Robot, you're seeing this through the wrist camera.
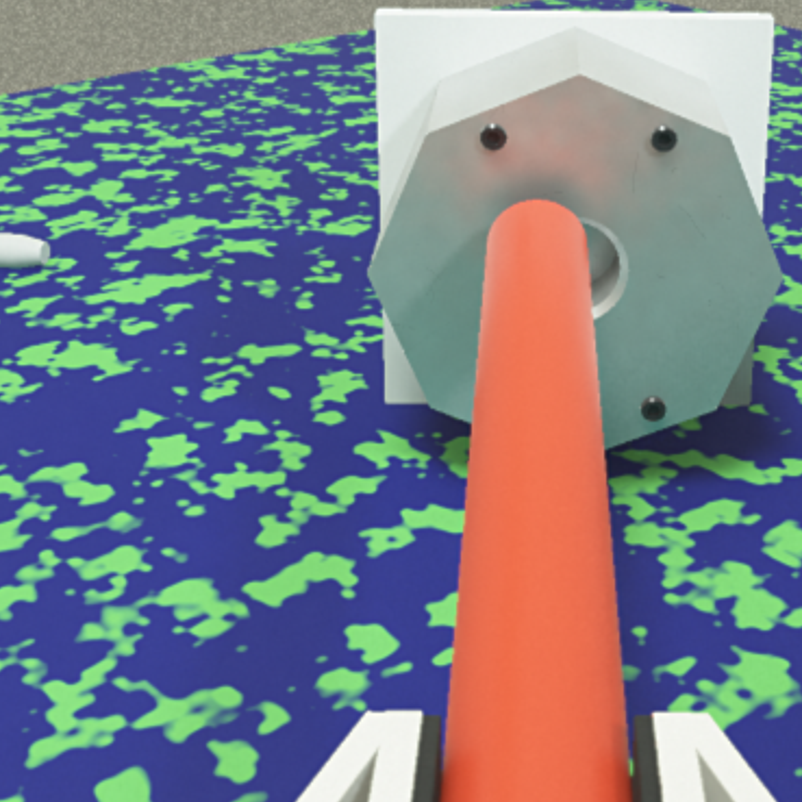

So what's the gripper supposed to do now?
Move the held pipe 6.0 mm to the right and 7.6 mm further from the camera. Then slide it straight in.
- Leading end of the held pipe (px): (537, 246)
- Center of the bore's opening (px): (571, 270)
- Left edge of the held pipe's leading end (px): (487, 248)
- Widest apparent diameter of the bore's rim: 99 px
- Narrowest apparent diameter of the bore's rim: 91 px
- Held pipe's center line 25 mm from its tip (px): (537, 308)
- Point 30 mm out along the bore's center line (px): (574, 340)
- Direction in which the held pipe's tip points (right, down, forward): [-0.02, -0.35, 0.94]
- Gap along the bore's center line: 7.3 mm
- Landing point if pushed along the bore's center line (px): (537, 232)
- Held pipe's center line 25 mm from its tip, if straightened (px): (536, 303)
